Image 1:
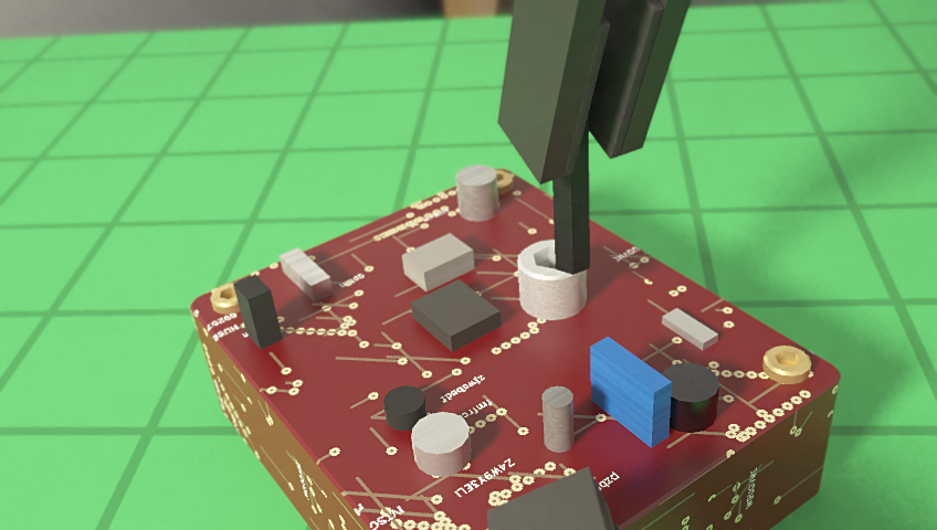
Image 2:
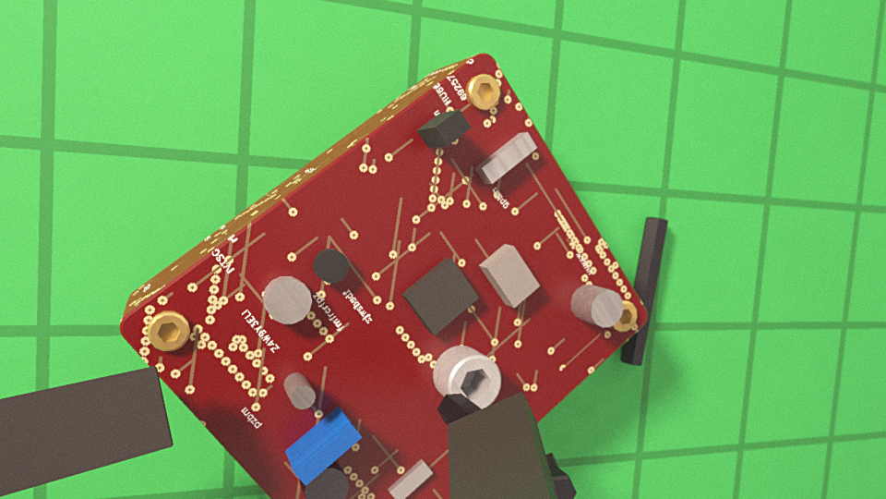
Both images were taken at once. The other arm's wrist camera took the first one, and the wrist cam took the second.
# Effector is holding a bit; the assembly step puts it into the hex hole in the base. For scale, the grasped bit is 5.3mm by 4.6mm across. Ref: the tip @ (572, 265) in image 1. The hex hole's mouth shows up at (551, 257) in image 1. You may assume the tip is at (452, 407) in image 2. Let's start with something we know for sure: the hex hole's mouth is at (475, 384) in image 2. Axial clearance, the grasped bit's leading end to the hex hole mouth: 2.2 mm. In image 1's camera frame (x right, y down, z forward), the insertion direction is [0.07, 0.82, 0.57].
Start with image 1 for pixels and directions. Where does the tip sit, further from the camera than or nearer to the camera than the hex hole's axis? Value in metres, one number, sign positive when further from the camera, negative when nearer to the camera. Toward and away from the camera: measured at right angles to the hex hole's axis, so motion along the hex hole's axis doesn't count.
-0.005

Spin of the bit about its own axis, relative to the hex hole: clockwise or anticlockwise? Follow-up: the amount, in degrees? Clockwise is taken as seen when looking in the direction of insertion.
9° clockwise

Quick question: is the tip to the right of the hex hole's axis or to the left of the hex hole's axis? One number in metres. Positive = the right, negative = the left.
0.003

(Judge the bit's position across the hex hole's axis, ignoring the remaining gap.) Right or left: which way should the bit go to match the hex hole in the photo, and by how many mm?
Left, 3 mm
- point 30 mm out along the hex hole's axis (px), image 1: (544, 57)
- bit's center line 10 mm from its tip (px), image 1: (571, 201)
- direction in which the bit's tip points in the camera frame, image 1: [0.07, 0.82, 0.57]
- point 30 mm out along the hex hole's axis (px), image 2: (572, 451)
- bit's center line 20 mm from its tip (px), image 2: (507, 454)
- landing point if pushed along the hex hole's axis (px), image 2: (447, 403)
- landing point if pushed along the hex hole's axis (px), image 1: (572, 277)
